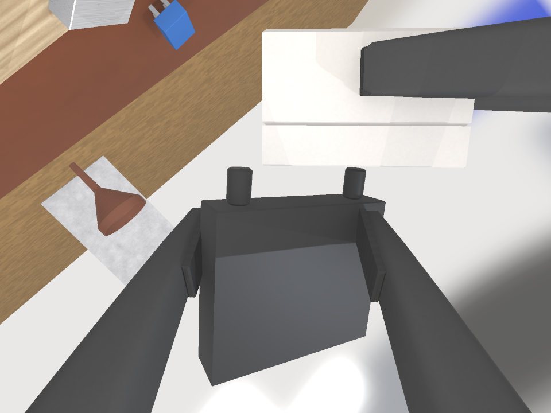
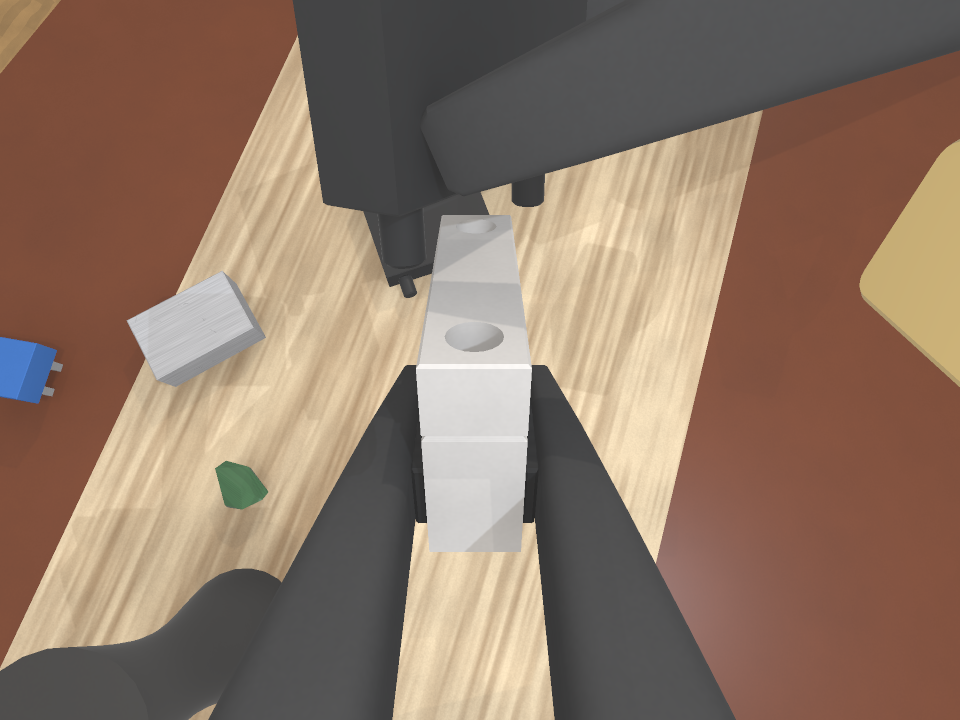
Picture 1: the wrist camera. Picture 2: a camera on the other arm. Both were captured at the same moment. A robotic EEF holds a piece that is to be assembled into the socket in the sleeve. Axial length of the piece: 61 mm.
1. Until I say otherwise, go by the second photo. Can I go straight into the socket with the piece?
Not yet. Tilt the piece's rear end 3.6 degrees toward the viewer, pivoting on its leading end. Roll it 31.8 degrees anticlockwise, as seen from its rear end. Move the piece 15.8 mm toward the viewer. Then push it straight in.

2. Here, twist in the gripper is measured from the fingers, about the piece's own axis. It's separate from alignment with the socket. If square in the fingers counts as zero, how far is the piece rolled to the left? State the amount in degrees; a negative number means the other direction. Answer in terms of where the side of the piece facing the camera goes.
30.8

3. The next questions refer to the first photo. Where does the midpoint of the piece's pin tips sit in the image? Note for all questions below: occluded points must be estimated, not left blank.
[303, 168]

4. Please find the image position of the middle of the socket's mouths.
[357, 164]

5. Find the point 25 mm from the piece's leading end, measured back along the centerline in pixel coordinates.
[296, 246]

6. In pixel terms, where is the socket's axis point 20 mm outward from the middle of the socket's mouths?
[353, 229]

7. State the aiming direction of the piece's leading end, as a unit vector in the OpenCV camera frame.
[0.07, -0.97, -0.23]

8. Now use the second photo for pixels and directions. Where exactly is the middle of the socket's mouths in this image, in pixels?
[475, 270]

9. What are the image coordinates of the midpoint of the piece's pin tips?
[475, 228]

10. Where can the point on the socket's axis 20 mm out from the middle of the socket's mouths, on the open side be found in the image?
[474, 140]

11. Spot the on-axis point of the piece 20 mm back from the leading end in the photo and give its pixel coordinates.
[472, 109]

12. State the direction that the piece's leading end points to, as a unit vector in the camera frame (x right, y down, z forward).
[0.02, 0.87, 0.49]

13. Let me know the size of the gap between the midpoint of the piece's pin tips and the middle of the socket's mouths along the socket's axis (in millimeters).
1.3

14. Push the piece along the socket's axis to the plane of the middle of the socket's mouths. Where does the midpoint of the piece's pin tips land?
[475, 235]

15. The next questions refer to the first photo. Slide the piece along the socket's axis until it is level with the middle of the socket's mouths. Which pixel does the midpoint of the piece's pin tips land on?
[303, 163]
